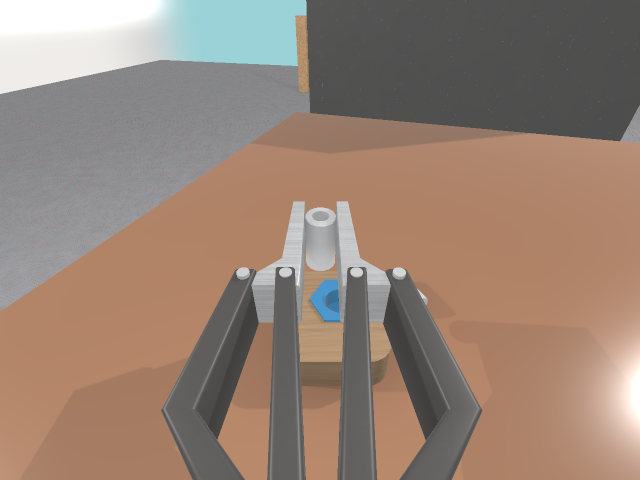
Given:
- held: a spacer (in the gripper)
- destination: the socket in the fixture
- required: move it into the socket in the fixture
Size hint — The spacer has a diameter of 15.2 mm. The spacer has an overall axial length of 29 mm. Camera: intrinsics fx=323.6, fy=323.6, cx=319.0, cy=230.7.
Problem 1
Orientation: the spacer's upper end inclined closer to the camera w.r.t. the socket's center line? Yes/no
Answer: Yes

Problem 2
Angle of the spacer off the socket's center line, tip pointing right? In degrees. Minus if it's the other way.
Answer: -1
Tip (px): [320, 260]
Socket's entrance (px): [340, 298]
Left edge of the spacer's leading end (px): [306, 260]
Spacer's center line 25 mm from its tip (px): [320, 222]
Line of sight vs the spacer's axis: 46 degrees
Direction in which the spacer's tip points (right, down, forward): [0.00, 0.78, 0.62]
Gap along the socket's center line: 30.0 mm
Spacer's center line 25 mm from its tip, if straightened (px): [319, 221]
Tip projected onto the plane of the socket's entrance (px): [321, 299]
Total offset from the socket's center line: 11.0 mm
